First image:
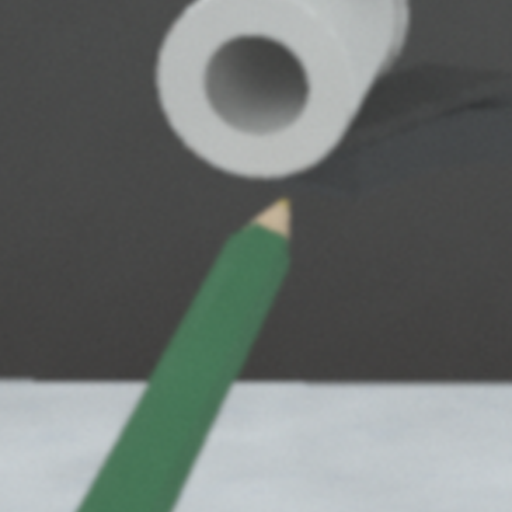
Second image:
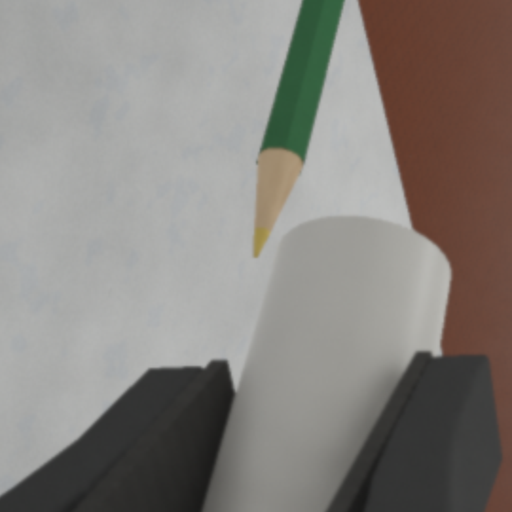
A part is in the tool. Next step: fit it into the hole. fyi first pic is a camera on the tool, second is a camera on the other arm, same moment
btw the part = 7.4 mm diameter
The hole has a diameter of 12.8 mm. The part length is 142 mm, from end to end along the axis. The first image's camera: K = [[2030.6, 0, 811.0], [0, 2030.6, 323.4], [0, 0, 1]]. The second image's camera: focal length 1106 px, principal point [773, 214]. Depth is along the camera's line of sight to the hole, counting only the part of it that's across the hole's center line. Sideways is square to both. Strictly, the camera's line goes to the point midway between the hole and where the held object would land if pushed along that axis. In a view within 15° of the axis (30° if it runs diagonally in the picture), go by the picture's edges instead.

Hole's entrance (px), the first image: [256, 85]
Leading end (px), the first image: [285, 202]
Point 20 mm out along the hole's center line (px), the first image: [224, 127]
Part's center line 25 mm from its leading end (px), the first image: [248, 273]
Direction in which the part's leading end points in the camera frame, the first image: [-0.07, -0.38, 0.92]
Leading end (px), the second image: [255, 256]
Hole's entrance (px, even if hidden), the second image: [365, 263]
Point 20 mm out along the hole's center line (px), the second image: [389, 158]
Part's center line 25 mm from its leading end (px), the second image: [289, 126]
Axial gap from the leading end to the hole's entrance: 0.5 mm
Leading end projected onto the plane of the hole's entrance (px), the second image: [254, 259]
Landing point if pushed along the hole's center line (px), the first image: [285, 201]
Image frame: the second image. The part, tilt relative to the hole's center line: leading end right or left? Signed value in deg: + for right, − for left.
1
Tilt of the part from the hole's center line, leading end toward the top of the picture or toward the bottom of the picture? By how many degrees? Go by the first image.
2 degrees up
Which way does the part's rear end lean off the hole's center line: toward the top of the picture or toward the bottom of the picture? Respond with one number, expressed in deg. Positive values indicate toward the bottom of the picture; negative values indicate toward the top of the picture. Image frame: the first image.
2
